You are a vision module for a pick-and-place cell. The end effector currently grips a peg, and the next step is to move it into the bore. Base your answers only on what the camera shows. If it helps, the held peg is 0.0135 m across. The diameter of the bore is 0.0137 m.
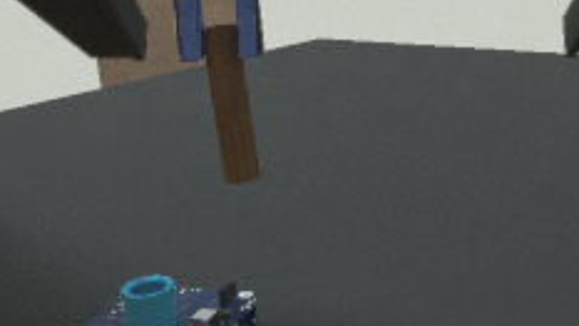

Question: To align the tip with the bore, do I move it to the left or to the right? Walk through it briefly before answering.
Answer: Tip at (242,177), bore at (147,285)
Gap along the axis ≈ 34.7 mm
Pushed straight in, it lands at (252,262)
Its miss has a component of 107.5 px to the right
Scale that way ≈ 2.64 px/mm
Offset = 107.5 / 2.64 = 40.7 mm
=> left
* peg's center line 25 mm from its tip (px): (232,114)
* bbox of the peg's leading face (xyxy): [225, 172, 260, 183]
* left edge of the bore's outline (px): (128,288)
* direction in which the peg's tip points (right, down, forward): [0.13, 0.96, 0.24]
